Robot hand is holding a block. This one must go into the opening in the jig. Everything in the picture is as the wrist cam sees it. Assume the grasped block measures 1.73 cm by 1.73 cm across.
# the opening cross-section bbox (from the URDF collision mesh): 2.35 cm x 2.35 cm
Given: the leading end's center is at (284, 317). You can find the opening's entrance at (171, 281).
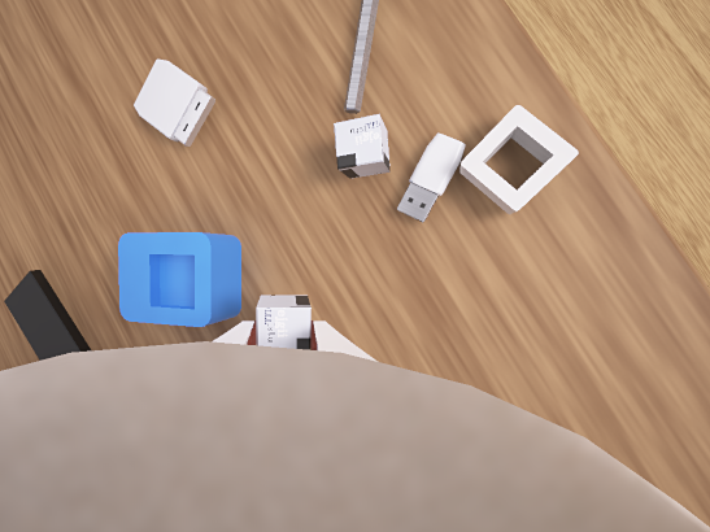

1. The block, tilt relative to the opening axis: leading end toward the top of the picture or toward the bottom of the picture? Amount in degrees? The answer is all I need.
9 deg up

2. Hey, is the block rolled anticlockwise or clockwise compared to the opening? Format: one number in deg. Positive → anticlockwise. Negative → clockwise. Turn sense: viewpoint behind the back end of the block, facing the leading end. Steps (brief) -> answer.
Across its leading end, its midline runs from (262, 317) to (305, 317)
Matched to the opening, that would run from (262, 318) to (305, 317)
So it's rolled about 1° clockwise
Answer: -1

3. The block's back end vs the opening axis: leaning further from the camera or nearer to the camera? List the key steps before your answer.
Leading end at (284, 317)
20 mm back along its center line: (283, 332)
If it were straight, that would be at (261, 327)
The difference has a component of 18.8 px nearer to the camera
At about 2.8 px/mm, that's 18.8 / 2.8 = 6.7 mm
Its back end leans asin(6.7 / 20) = 20° that way, so its leading end points further from the camera
Answer: nearer

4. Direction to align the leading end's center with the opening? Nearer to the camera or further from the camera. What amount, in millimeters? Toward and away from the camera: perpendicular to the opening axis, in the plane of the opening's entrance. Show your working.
Leading end at (284, 317), opening at (171, 281)
Gap along the axis ≈ 9.3 mm
Pushed straight in, it lands at (292, 314)
Its miss has a component of 111.8 px nearer to the camera
Scale that way ≈ 2.11 px/mm
Offset = 111.8 / 2.11 = 53.0 mm
Answer: 53.0 mm further

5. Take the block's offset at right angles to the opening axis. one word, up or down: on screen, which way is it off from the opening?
down

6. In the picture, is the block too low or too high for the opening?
It's too low in the picture.

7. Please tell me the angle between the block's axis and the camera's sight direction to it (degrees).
13

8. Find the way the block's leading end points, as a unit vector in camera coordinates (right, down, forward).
[-0.02, -0.14, 0.99]
